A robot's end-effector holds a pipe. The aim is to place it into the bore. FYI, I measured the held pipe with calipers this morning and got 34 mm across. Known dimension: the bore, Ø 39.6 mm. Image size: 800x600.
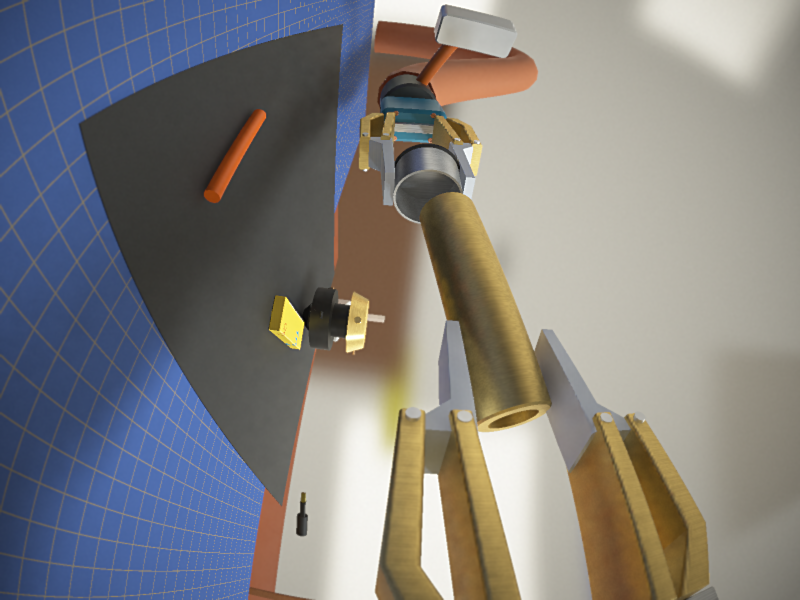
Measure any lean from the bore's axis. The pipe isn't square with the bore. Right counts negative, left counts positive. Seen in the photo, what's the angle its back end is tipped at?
-9°
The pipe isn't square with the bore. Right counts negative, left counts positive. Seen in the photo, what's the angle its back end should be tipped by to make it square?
9°
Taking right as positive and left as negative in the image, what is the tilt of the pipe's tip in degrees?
-9°
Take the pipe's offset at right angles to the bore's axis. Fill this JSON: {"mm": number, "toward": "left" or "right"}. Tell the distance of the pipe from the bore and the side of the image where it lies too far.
{"mm": 10.6, "toward": "right"}
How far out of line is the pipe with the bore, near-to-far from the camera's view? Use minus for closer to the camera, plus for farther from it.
+5.9 mm
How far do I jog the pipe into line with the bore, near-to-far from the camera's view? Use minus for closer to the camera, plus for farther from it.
-5.9 mm
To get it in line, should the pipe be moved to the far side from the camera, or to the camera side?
To the camera side, 5.9 mm.
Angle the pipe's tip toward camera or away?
away
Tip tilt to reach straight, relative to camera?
2° away from the camera.
